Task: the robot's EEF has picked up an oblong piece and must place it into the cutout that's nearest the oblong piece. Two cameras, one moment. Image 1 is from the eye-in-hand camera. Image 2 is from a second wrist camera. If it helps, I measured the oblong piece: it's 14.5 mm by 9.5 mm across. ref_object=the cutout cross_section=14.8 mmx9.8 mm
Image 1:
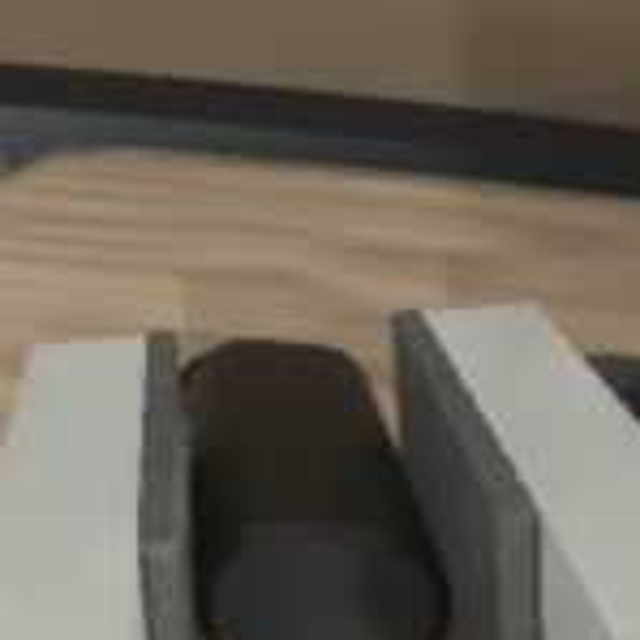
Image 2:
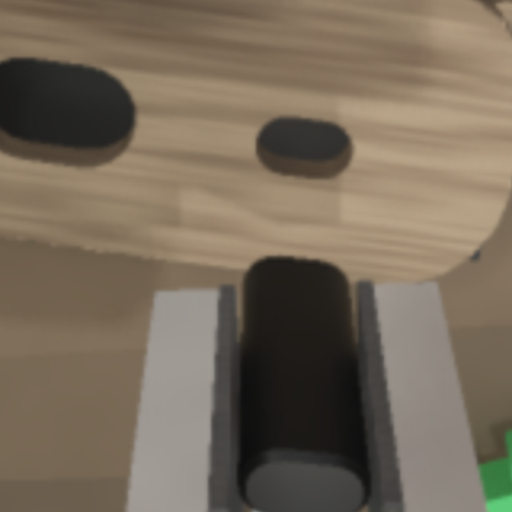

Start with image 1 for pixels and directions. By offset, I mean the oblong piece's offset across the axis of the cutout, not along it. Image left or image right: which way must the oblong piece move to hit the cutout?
Image left

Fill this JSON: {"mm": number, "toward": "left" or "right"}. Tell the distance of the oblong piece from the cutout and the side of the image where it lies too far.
{"mm": 1.2, "toward": "right"}

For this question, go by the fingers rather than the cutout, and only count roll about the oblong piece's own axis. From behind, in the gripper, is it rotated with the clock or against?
with

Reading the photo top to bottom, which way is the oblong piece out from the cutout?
Toward the top

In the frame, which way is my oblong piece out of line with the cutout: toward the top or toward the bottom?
top

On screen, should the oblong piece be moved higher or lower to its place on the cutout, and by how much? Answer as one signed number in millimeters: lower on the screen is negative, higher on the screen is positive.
-8.0 mm
